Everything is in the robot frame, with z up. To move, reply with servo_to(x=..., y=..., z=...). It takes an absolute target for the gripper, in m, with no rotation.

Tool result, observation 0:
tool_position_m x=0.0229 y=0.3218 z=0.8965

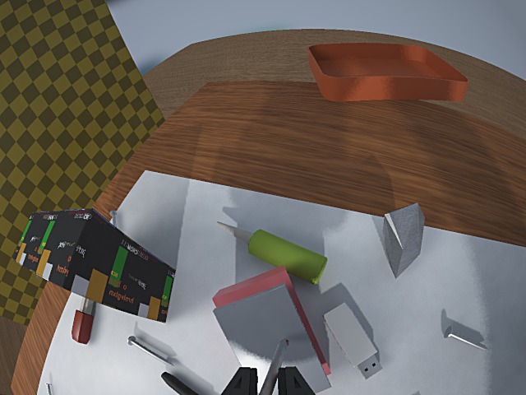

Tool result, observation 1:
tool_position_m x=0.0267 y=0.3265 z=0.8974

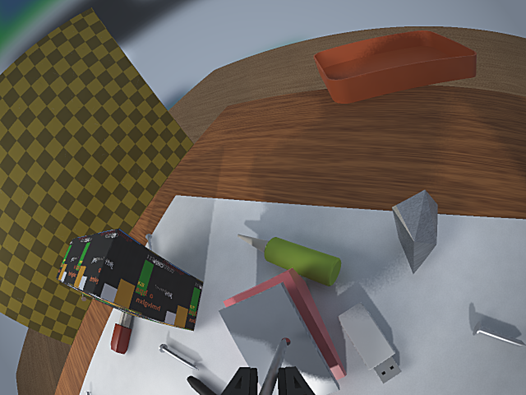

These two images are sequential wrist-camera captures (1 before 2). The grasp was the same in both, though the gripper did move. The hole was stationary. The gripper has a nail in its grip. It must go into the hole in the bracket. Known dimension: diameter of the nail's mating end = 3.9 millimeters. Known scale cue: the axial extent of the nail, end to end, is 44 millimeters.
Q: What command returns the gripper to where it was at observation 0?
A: servo_to(x=0.0229, y=0.3218, z=0.8965)
